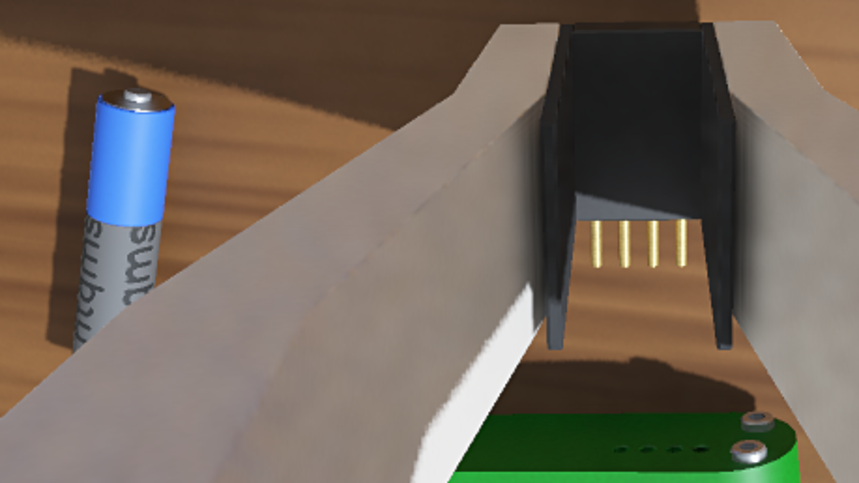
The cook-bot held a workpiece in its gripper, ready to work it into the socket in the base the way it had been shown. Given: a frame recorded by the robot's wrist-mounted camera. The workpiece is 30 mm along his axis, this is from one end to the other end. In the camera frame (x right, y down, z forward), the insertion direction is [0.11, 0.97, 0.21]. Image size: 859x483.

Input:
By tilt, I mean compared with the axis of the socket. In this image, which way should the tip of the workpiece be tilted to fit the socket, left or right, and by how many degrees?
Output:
Right, 5 degrees
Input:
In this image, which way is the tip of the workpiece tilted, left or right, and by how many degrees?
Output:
Left, 5 degrees
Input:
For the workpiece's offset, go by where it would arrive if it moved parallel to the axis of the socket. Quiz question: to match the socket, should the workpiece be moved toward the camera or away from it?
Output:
Away from it
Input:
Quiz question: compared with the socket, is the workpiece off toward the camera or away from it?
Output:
Toward it
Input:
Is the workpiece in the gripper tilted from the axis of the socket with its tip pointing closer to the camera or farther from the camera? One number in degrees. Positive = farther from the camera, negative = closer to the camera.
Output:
7
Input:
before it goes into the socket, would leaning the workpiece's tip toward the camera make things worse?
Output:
no
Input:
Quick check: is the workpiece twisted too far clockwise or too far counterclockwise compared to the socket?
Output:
counterclockwise
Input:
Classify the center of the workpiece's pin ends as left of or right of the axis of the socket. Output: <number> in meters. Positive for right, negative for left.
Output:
-0.0003
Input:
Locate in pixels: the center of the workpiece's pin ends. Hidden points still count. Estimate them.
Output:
(638, 264)
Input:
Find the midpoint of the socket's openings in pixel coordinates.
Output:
(660, 448)
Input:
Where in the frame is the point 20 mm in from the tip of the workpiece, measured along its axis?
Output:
(637, 110)
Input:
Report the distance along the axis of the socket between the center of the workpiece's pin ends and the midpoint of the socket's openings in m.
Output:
0.0252 m
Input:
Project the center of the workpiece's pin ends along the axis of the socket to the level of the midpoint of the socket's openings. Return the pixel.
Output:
(659, 452)
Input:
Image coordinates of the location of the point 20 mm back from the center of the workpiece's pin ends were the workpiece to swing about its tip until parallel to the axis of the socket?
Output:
(621, 106)
